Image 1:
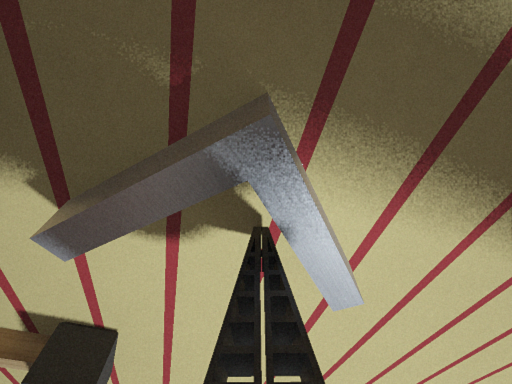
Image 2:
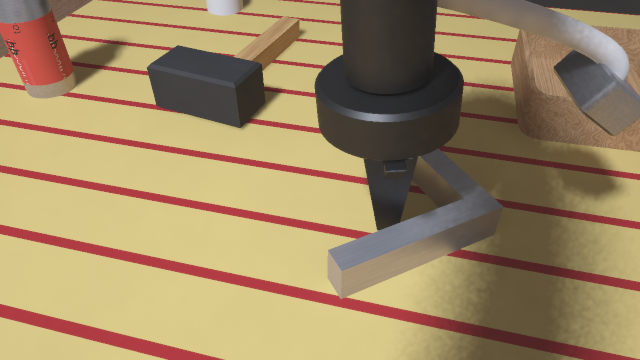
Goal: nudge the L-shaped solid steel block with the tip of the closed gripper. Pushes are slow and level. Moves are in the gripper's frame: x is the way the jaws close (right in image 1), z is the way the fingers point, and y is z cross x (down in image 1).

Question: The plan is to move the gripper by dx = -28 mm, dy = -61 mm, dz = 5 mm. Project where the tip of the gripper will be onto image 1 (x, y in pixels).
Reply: (194, 138)

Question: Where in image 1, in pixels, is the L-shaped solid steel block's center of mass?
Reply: (235, 209)

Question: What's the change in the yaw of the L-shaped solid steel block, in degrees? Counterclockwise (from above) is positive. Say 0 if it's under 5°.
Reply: 0
